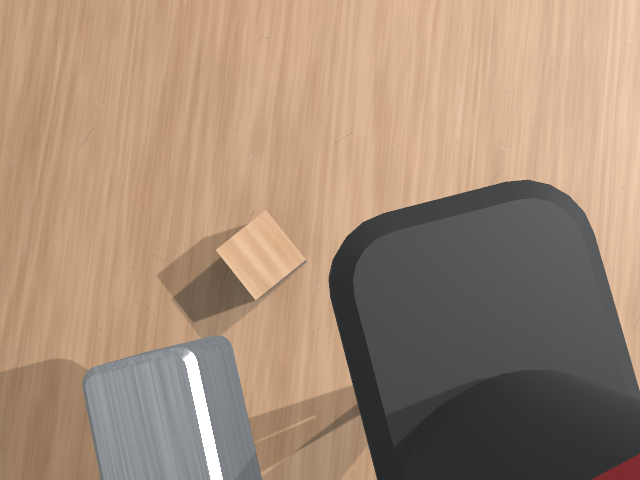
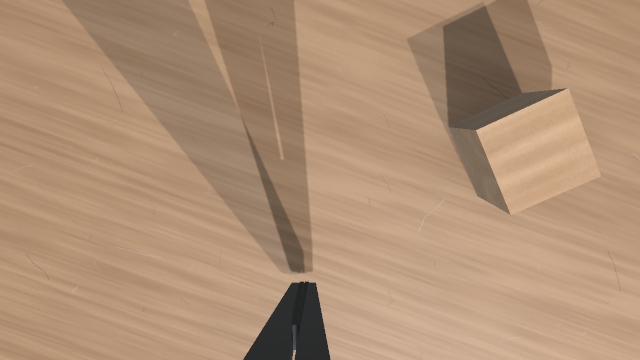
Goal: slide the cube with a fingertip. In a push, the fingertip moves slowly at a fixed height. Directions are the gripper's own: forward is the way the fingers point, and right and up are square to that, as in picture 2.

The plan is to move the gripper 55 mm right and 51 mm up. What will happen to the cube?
It slides, and turns clockwise by about 25° (seen from above).
